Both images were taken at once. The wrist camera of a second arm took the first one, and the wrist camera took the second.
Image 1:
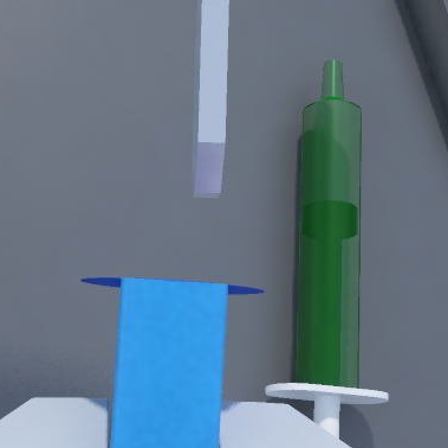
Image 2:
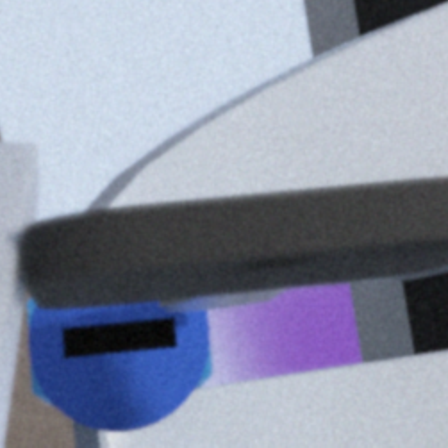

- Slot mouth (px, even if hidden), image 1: (172,286)
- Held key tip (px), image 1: (206,195)
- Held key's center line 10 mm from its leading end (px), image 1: (209,56)
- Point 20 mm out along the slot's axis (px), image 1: (188,35)
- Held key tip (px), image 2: (208,297)
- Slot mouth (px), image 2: (119,337)
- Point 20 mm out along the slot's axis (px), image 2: (116,313)
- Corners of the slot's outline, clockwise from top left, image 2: (61,327), (174,316), (177,347), (63,358)
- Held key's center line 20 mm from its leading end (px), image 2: (231,274)
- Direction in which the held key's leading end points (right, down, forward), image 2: [-0.11, 0.27, 0.96]
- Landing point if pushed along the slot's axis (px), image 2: (204,305)
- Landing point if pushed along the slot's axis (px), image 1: (200,282)
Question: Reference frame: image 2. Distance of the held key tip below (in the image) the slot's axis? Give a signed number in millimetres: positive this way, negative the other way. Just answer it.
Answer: -2.6
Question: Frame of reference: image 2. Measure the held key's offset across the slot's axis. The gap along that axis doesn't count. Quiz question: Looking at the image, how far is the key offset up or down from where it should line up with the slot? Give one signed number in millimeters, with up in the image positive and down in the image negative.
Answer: +2.6 mm
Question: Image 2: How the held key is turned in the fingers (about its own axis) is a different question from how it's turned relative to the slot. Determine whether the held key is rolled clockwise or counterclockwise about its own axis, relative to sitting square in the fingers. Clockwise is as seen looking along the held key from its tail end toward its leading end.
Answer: Counterclockwise
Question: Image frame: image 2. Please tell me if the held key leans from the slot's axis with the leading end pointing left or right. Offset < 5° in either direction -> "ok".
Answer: ok
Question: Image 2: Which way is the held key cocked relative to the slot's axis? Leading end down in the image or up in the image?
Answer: Up
